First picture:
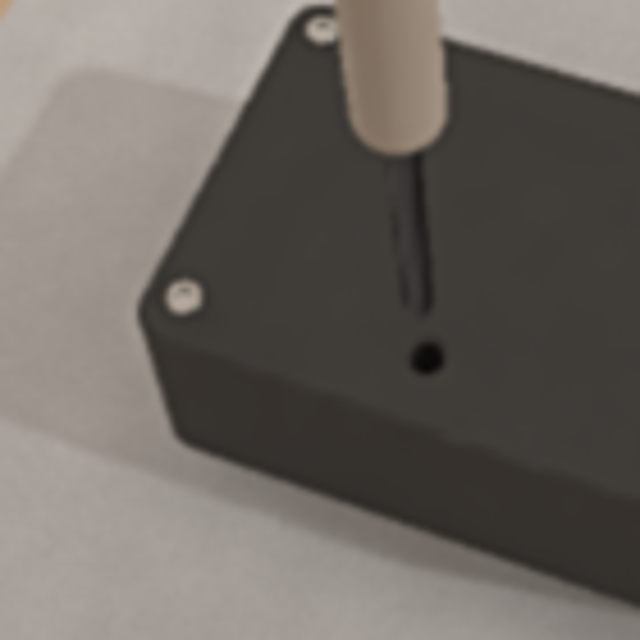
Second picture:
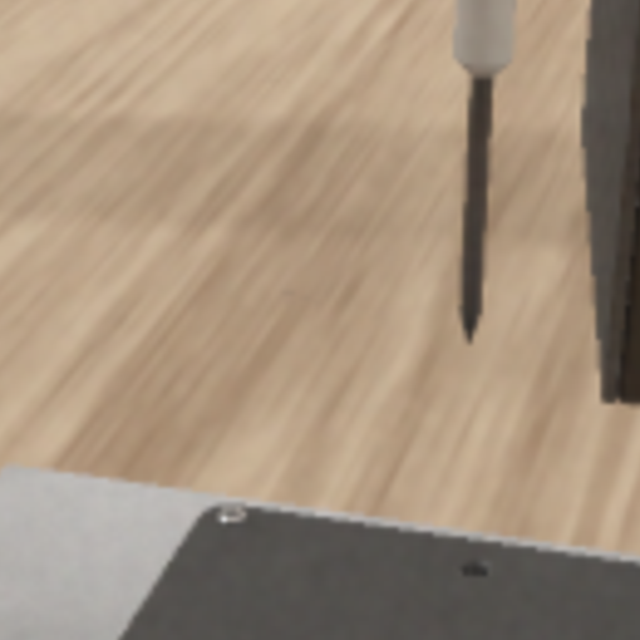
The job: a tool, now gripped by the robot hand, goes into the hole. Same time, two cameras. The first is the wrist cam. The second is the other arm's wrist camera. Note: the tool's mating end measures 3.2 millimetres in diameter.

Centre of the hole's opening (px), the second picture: (473, 567)
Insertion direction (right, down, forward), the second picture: [-0.03, 0.90, 0.43]
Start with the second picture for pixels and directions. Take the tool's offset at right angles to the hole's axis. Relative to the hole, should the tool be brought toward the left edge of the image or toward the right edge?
It should be brought toward the right edge.
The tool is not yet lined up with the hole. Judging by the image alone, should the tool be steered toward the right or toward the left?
Toward the right
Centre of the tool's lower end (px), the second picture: (468, 344)
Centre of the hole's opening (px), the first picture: (426, 355)
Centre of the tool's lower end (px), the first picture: (420, 319)
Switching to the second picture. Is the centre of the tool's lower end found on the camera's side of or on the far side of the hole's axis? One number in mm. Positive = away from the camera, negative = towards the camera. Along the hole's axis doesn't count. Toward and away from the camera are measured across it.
11
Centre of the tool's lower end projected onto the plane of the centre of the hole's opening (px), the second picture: (459, 529)
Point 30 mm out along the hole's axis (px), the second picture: (483, 375)
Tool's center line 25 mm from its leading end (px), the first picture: (408, 202)
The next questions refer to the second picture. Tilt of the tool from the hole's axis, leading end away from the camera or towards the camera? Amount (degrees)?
3° towards
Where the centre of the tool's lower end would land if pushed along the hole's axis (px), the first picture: (429, 445)
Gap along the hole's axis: 30 mm
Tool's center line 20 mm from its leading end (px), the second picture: (475, 208)
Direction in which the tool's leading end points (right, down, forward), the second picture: [-0.03, 0.93, 0.37]
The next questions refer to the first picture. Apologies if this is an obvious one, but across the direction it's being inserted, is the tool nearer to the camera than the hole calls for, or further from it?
nearer
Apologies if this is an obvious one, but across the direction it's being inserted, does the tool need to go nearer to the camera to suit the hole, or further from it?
further
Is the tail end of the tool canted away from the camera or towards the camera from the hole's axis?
Towards
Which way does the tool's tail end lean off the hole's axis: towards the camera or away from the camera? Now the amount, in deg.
3° towards
